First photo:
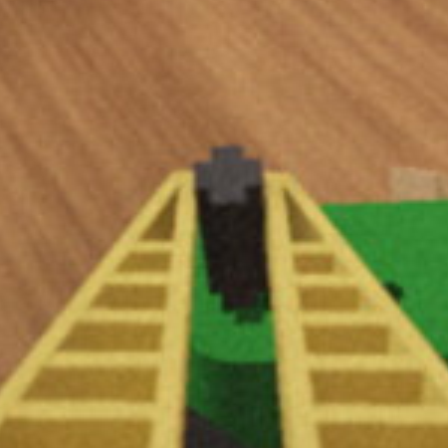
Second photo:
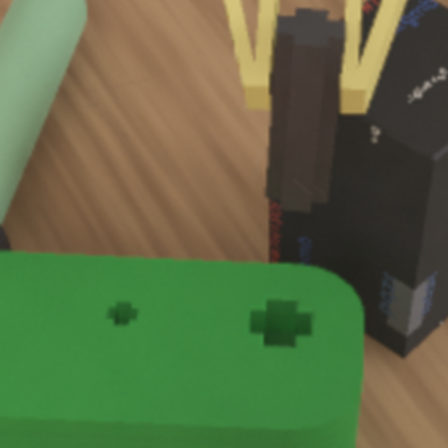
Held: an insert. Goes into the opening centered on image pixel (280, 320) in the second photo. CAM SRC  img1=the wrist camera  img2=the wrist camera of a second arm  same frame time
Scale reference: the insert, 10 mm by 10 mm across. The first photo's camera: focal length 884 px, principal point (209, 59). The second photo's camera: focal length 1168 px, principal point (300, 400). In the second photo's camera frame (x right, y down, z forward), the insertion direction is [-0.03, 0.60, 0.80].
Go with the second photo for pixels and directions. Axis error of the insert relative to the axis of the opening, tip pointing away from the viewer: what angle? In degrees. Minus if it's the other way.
-5
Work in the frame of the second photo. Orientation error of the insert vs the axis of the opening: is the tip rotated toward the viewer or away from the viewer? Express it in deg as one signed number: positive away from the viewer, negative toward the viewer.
-5
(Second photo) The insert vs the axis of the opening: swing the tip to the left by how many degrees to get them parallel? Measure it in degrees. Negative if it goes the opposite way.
-3
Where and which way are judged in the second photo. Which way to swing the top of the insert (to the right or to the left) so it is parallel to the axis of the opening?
left
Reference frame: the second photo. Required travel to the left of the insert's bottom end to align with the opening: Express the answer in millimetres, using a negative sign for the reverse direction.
+2.1
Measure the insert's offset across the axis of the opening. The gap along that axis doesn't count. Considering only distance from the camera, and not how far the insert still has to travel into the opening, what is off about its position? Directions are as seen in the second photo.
It is too far from the camera
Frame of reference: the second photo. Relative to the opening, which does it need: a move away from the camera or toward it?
toward
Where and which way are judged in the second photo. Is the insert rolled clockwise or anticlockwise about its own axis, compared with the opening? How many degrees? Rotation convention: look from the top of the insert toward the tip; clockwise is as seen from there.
0°
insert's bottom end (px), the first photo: (239, 280)
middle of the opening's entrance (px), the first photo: (249, 298)
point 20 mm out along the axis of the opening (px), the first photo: (247, 230)
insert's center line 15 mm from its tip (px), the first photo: (233, 229)
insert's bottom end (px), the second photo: (296, 191)
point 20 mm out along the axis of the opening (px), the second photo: (281, 236)
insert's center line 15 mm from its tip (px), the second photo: (303, 111)
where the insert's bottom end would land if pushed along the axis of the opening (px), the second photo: (293, 276)
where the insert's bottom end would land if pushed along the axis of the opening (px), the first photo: (241, 347)
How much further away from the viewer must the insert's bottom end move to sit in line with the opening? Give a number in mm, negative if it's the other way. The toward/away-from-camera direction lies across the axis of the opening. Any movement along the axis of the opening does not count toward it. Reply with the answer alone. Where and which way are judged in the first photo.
+10.4
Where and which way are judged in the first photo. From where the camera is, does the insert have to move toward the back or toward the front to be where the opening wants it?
back
